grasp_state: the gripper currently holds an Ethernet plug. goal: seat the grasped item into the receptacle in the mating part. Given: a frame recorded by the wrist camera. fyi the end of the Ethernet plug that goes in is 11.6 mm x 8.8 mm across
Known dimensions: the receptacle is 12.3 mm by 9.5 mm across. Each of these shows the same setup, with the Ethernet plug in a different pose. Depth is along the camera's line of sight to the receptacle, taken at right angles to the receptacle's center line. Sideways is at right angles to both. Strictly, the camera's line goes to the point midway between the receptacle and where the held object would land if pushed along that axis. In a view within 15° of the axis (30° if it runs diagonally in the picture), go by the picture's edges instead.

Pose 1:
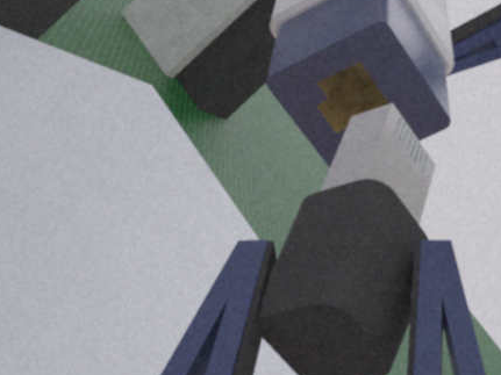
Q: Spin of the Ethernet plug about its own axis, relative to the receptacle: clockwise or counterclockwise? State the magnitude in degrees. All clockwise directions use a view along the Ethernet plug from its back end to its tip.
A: Counterclockwise, 1.0°
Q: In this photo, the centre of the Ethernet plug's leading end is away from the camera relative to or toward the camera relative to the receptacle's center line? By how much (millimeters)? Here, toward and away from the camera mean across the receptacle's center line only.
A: Toward, 1.6 mm
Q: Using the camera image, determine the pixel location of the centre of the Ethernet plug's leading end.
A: (394, 139)
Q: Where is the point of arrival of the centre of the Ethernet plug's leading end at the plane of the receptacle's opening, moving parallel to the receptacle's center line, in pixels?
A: (394, 94)

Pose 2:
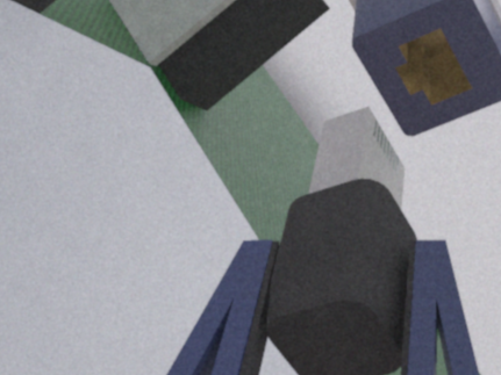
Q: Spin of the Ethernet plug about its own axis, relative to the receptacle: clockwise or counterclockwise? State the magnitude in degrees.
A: Clockwise, 1.7°
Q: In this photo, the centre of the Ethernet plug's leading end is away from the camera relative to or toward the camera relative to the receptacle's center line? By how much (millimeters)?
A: Toward, 0.6 mm
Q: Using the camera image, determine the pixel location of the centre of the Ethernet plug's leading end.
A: (365, 143)
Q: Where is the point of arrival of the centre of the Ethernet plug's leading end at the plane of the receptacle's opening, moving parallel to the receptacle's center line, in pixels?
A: (370, 64)

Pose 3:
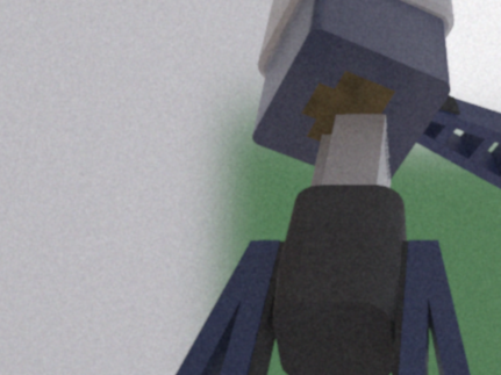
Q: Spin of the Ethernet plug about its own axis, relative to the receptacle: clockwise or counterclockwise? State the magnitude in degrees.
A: Counterclockwise, 30.6°
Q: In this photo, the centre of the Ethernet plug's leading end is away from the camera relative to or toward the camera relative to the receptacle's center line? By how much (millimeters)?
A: Away, 5.3 mm
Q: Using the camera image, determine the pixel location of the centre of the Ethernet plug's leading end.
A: (364, 147)
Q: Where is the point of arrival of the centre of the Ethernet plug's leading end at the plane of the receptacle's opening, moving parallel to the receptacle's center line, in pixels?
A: (364, 145)

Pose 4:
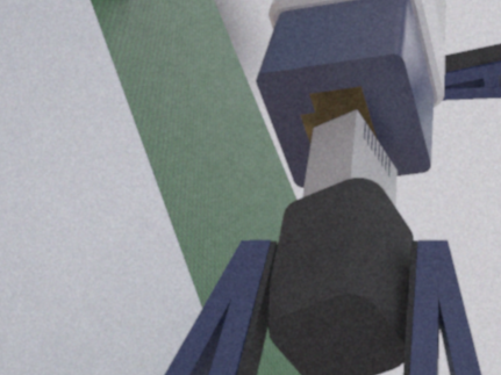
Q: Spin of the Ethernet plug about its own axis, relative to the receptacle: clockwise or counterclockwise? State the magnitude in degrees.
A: Counterclockwise, 14.9°
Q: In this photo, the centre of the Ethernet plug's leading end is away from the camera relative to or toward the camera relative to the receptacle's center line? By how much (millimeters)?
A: Away, 1.4 mm
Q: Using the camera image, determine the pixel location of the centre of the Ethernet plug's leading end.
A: (356, 148)
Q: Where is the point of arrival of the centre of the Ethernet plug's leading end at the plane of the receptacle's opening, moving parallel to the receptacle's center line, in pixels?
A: (358, 134)

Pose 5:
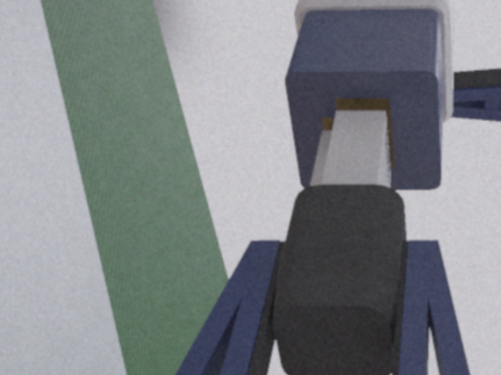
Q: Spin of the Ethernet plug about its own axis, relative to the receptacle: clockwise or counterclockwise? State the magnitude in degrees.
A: 0.0°
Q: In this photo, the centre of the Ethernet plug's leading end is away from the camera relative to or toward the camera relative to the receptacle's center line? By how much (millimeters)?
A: 0.0 mm
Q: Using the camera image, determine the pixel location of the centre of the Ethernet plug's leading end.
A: (364, 143)
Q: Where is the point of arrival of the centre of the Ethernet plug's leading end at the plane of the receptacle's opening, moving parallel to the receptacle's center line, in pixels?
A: (365, 133)

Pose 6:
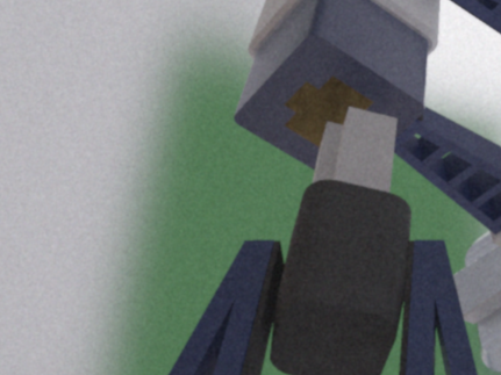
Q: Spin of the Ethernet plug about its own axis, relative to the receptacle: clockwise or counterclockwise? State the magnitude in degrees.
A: Counterclockwise, 23.5°
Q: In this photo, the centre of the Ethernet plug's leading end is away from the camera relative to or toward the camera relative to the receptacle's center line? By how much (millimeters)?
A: Toward, 2.4 mm
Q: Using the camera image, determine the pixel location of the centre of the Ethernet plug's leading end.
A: (363, 143)
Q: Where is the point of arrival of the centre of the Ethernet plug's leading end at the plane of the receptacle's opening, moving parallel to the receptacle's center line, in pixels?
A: (368, 108)

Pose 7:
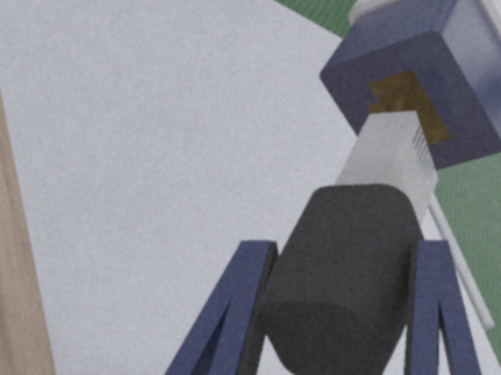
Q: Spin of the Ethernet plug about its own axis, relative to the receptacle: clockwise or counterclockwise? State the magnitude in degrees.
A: Clockwise, 14.1°
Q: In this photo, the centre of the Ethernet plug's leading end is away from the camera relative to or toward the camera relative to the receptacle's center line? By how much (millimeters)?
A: Away, 1.1 mm
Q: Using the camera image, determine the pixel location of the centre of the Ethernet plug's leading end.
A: (404, 145)
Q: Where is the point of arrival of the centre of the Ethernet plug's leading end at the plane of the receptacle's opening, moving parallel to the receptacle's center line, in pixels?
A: (416, 120)

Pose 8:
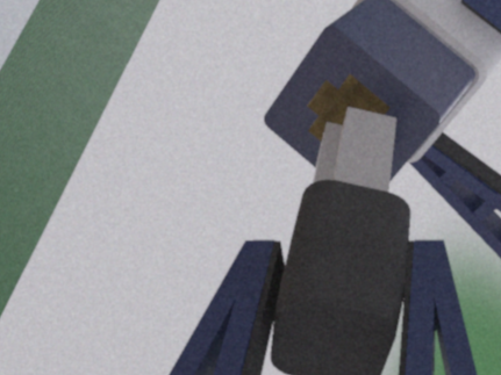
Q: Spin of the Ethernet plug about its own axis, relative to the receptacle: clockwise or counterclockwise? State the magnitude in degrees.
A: Counterclockwise, 17.7°
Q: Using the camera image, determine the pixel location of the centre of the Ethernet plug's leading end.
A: (362, 143)
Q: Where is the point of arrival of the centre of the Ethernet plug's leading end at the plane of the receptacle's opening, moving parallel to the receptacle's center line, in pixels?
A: (374, 131)
